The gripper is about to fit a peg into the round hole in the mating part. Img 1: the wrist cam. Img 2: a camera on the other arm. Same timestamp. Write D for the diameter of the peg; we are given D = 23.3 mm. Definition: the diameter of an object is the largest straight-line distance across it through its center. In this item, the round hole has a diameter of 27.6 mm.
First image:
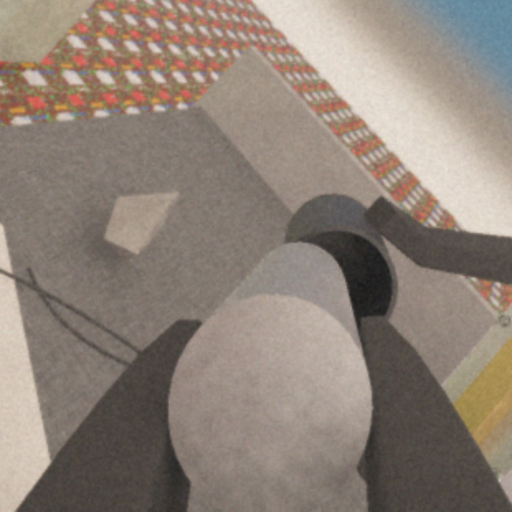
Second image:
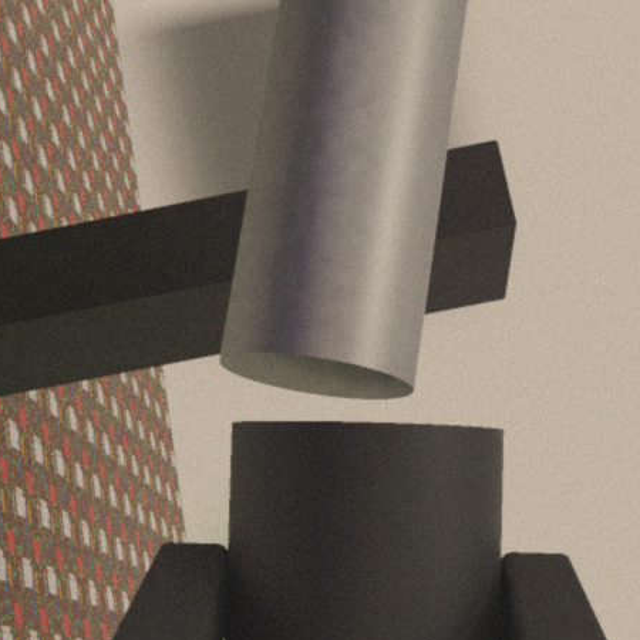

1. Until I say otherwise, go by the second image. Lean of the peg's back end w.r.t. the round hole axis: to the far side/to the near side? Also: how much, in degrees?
7° to the far side
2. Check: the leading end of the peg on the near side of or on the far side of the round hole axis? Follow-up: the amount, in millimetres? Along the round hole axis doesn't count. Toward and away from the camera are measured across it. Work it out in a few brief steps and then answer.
The second image: tip at x=316, y=377, round hole at x=367, y=426
The first image: tip at x=298, y=293, round hole at x=337, y=287
Let g be the gap along the axis, d the offset away from the second image's camera, and s the offset to the right in the second image
s ≈ -6.0 mm
In the second image it looks 5.7 mm out along the axis: 1.0 g - 0.03 d = 5.7
In the first image it looks 0.4 mm out along the axis: 0.29 g - 0.7 d - 0.65 s = 0.4
Solving: g = 5.9 mm, d = 7.5 mm
Answer: 7.5 mm to the far side
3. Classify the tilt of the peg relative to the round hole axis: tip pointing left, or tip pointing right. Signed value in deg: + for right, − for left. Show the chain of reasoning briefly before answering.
Tip at x=316, y=377
30 mm back along its center line: x=352, y=141
If it were straight, that would be at x=323, y=128
The difference has a component of 29.1 px right
At about 8.21 px/mm, that's 29.1 / 8.21 = 3.5 mm
Its back end leans asin(3.5 / 30) = 7° that way, so its tip points left
Answer: -7
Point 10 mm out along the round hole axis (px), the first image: x=338, y=300
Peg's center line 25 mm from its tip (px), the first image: x=293, y=311
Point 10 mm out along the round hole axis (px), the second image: x=369, y=338
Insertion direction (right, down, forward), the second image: [-0.03, 1.00, -0.05]
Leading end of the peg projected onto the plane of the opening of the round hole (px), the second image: x=315, y=427
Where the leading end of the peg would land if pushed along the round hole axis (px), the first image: x=298, y=285
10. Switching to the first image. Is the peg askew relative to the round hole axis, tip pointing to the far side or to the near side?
Far side
